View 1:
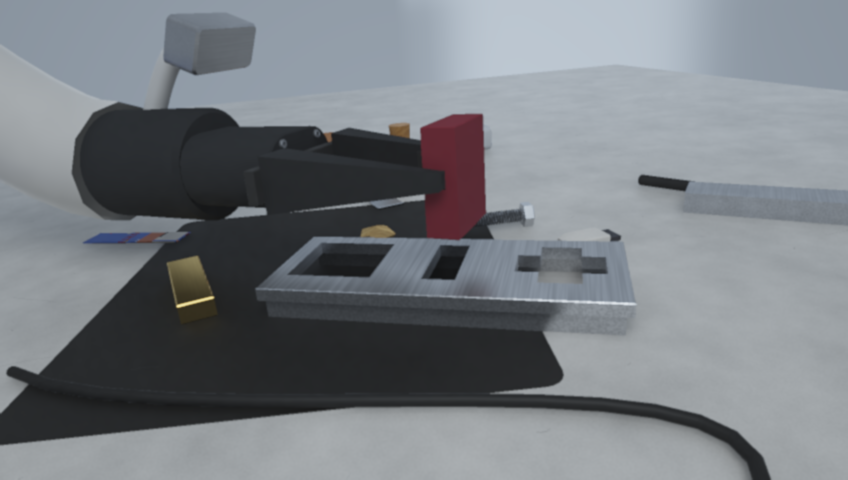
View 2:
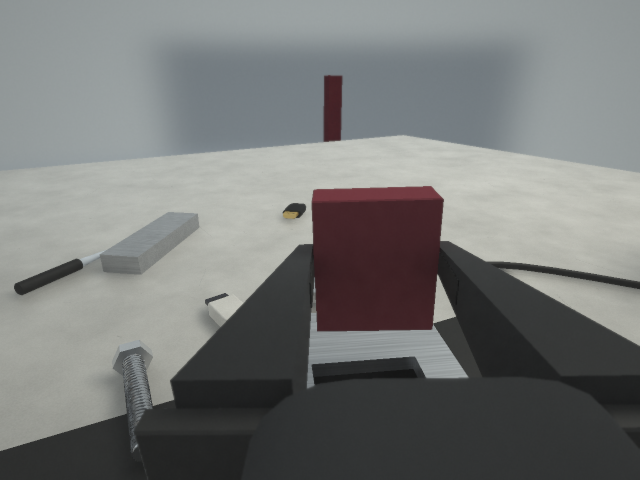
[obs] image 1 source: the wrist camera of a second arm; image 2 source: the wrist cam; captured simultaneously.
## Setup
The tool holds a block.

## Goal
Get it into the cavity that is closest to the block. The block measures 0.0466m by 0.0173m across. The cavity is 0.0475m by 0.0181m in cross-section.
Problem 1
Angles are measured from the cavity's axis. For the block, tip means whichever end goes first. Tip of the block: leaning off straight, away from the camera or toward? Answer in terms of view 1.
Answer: Toward

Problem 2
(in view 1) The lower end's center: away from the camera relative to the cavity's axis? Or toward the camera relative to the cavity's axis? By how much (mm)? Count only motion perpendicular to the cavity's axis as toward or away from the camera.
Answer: toward, 4.1 mm

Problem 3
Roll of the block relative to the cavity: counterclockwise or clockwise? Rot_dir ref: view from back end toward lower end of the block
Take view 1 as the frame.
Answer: clockwise
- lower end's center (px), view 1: [458, 225]
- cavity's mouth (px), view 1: [446, 261]
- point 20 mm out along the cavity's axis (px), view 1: [444, 227]
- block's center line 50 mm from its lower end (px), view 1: [453, 130]
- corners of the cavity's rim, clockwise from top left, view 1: [439, 245], [470, 245], [455, 280], [420, 279]
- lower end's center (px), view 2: [372, 319]
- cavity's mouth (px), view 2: [368, 374]
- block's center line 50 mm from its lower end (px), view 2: [374, 207]
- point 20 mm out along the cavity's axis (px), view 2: [370, 335]
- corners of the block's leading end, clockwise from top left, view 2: [319, 310], [422, 308], [430, 329], [318, 331]
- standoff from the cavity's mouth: 22.0 mm
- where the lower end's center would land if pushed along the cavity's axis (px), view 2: [369, 361]
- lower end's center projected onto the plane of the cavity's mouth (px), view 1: [460, 263]
